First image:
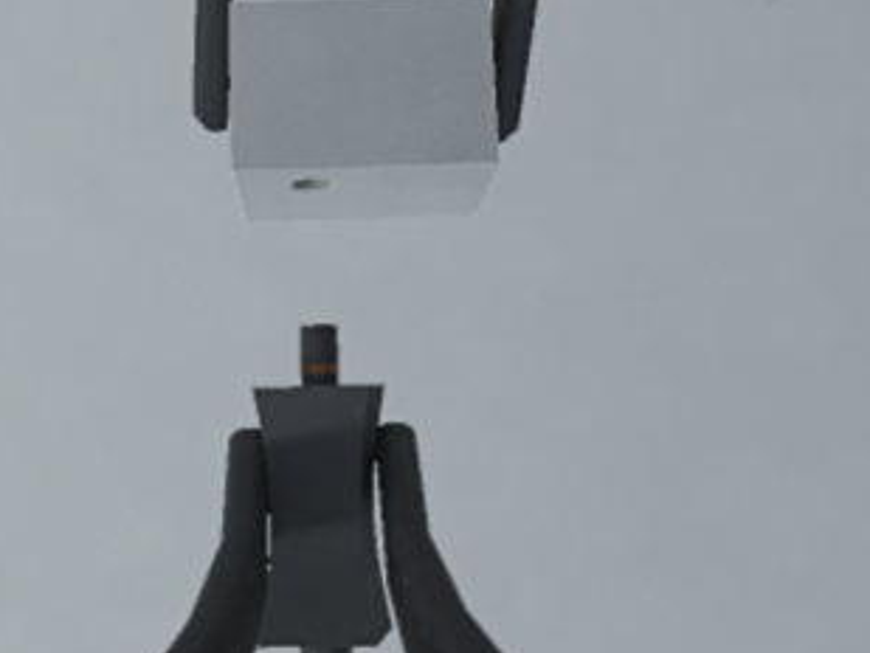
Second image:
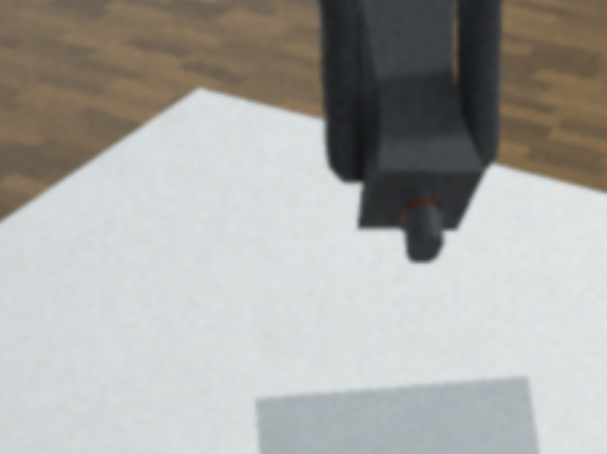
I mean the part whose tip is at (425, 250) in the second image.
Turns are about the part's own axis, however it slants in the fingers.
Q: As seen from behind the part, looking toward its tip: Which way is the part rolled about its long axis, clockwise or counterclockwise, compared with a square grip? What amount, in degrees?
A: counterclockwise, 9.5°
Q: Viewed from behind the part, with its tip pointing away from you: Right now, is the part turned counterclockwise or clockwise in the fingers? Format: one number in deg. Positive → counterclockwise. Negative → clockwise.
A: +9.5
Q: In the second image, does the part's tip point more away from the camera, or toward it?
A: toward
